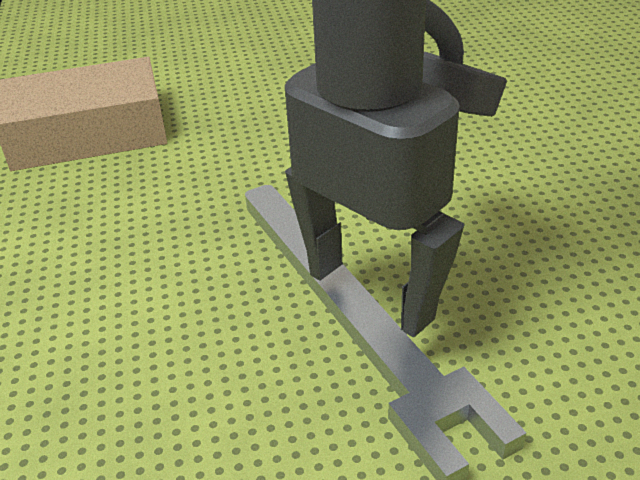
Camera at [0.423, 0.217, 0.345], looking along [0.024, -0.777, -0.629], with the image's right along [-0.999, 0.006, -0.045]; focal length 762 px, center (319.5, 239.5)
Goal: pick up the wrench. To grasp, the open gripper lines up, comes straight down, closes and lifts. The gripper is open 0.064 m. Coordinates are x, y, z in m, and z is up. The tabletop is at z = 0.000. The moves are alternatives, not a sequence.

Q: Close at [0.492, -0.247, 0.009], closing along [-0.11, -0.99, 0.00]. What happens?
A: It slips out as the fingers close.

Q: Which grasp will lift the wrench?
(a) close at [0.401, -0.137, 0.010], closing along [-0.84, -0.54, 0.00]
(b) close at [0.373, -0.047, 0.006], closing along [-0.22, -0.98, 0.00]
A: (a)

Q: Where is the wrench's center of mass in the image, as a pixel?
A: [359, 314]

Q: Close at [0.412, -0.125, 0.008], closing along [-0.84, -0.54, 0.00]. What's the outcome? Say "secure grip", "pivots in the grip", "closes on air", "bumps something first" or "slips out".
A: secure grip

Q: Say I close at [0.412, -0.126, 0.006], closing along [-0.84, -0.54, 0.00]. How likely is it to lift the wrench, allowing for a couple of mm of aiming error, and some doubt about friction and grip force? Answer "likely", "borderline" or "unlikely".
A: likely

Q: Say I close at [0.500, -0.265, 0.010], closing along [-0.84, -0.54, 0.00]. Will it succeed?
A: No.
